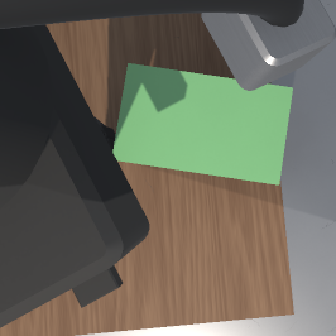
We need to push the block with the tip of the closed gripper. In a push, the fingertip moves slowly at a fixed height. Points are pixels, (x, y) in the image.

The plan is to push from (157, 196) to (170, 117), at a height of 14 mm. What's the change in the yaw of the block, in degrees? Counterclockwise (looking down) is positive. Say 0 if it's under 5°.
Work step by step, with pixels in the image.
In the image, it goes mostly up.
The center of mass is at (206, 129).
The push's line passes left of the center of mass.
Pushing up, left of the center of mass, turns it clockwise.
Answer: -42
